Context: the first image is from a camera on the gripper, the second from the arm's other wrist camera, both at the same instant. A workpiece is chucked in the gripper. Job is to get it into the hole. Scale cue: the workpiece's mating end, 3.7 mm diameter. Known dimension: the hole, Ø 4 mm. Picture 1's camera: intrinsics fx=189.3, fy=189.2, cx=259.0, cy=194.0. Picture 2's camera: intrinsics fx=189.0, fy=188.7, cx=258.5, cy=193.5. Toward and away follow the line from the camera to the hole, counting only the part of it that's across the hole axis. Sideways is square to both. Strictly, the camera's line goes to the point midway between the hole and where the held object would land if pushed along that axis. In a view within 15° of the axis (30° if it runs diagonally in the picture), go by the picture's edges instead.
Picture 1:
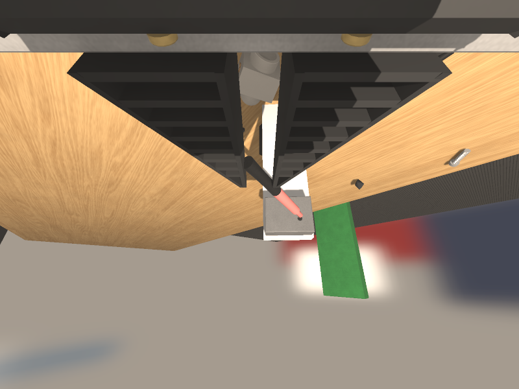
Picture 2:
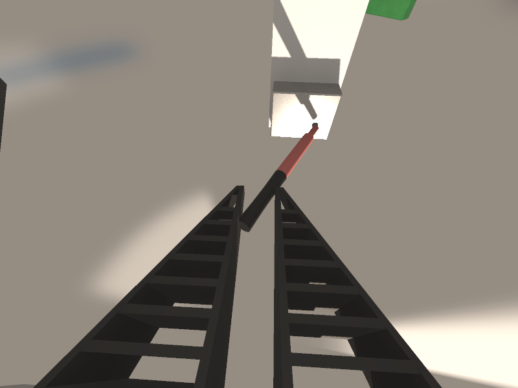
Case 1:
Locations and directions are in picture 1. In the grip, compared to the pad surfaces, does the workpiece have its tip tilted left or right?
Right
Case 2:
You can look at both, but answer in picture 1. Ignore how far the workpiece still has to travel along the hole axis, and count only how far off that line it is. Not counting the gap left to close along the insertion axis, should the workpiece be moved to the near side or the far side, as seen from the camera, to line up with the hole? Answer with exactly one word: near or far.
near
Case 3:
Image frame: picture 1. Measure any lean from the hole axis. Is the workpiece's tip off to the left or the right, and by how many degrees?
The right, 23°
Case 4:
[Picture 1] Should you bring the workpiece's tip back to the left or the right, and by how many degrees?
The left, 23°
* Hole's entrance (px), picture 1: (299, 218)
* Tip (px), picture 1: (300, 215)
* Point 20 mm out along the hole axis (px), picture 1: (304, 210)
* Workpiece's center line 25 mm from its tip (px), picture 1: (289, 204)
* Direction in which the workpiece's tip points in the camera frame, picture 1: [0.47, 0.38, 0.80]
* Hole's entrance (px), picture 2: (314, 125)
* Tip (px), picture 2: (315, 127)
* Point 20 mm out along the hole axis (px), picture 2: (317, 145)
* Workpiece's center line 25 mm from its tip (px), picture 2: (299, 149)
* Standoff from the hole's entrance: 4.6 mm
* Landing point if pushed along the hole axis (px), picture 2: (315, 123)
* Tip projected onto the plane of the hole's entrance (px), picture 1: (299, 216)
